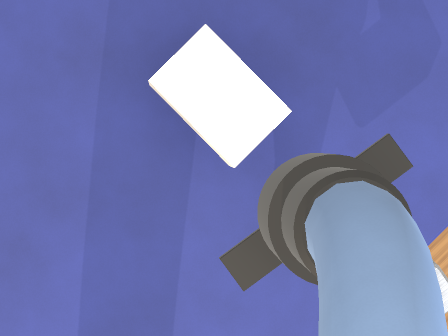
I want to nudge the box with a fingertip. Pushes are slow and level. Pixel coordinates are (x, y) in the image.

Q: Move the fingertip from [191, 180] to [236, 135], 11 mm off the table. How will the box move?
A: It slides, and turns counterclockwise by about 35° (seen from above).
